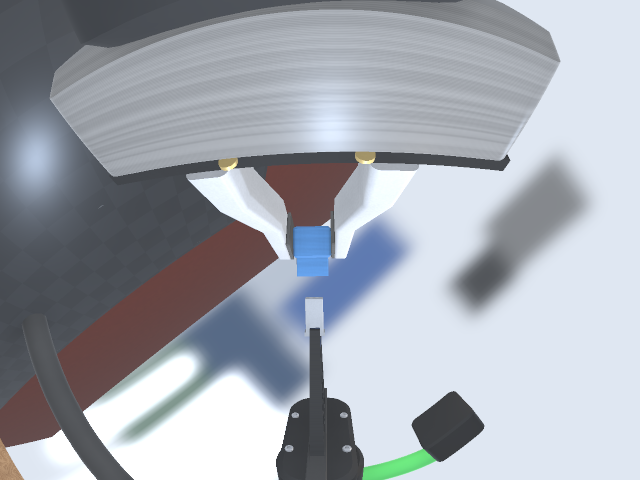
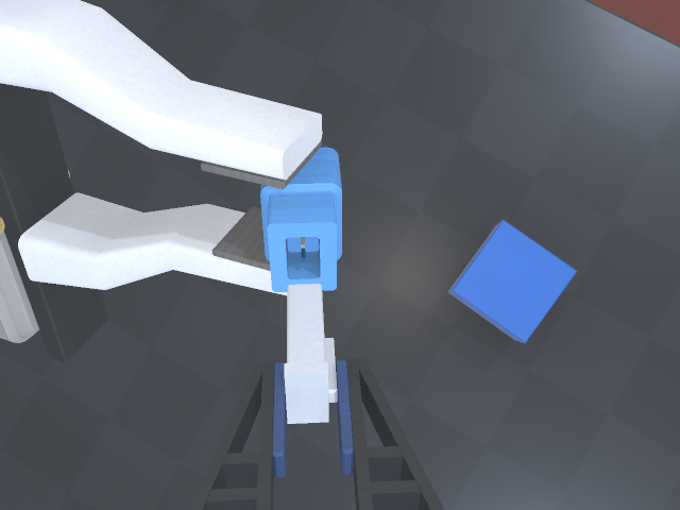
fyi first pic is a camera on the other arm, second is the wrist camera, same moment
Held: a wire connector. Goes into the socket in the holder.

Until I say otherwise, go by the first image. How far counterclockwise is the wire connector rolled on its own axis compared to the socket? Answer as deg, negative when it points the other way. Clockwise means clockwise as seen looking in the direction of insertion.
0

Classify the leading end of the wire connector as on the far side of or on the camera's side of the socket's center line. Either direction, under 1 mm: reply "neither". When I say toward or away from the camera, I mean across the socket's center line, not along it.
neither

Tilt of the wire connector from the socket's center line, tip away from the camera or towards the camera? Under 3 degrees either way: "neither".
neither
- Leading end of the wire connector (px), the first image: (314, 297)
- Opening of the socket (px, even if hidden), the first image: (313, 274)
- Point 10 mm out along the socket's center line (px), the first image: (313, 294)
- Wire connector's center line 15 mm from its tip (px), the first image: (314, 325)
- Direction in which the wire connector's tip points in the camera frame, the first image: [-0.02, -1.00, 0.01]
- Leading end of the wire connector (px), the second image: (305, 304)
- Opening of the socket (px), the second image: (303, 258)
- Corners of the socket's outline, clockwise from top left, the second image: (285, 237), (319, 236), (320, 278), (287, 279)
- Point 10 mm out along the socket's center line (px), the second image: (304, 296)
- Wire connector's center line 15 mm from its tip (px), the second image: (306, 373)
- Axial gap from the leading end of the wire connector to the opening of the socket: 12.0 mm
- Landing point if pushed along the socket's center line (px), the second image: (304, 258)
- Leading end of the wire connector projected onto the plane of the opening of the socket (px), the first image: (313, 274)
